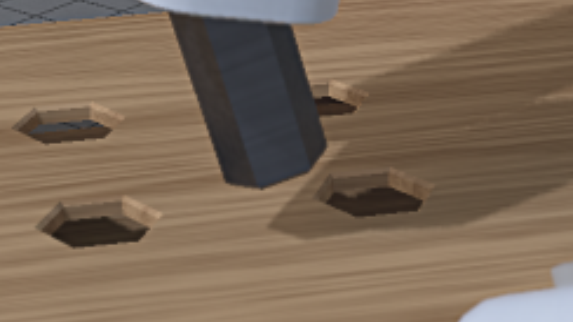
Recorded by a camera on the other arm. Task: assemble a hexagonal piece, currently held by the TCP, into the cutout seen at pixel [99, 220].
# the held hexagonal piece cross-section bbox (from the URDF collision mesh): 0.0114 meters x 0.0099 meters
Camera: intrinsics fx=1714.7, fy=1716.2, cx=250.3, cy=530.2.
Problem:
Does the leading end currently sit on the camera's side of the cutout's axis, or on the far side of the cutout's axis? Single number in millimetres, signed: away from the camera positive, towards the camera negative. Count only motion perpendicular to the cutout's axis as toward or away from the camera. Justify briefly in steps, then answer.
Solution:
Leading end at (278, 168), cutout at (99, 220)
Gap along the axis ≈ 8.1 mm
Pushed straight in, it lands at (279, 240)
Its miss has a component of 26.8 px towards the camera
Scale that way ≈ 3.98 px/mm
Offset = 26.8 / 3.98 = 6.7 mm
So: -6.7

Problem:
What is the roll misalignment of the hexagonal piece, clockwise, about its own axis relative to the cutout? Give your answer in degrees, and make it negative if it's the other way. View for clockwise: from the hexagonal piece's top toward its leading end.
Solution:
2

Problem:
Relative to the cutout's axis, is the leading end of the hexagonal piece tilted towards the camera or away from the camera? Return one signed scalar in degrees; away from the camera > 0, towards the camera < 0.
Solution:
-5

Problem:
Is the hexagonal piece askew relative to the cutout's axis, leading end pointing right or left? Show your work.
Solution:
Leading end at (278, 168)
10 mm back along its center line: (249, 78)
If it were straight, that would be at (276, 76)
The difference has a component of 27.1 px left
At about 9.85 px/mm, that's 27.1 / 9.85 = 2.8 mm
Its top leans asin(2.8 / 10) = 16° that way, so its leading end points right
So: Right
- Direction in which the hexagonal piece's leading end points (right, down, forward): [0.30, 0.81, 0.50]
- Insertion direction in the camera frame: [0.02, 0.82, 0.58]
